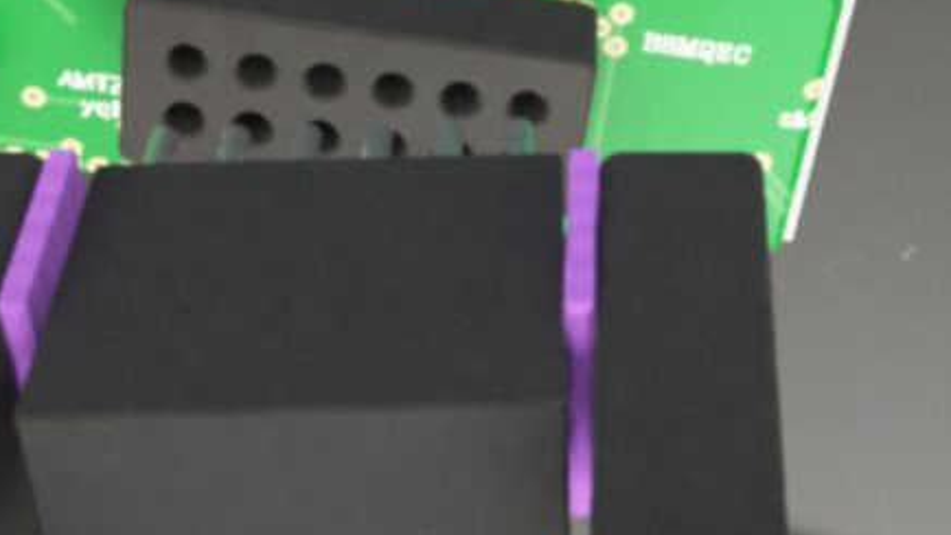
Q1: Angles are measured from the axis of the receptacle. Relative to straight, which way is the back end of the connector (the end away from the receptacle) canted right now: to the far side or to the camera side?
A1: Camera side
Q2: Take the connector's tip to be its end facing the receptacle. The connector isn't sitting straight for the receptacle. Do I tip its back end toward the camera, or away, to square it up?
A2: Away
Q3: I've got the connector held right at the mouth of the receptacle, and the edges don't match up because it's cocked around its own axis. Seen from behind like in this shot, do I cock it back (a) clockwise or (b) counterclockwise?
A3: a
